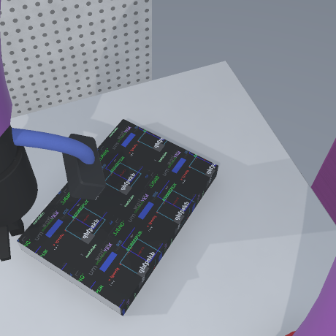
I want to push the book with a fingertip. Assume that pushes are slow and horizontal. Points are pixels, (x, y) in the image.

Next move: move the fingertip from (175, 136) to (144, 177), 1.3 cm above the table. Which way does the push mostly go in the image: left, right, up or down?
down

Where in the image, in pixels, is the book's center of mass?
(123, 206)

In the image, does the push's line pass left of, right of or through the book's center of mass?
Through it

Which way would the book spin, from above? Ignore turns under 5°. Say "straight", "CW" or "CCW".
straight
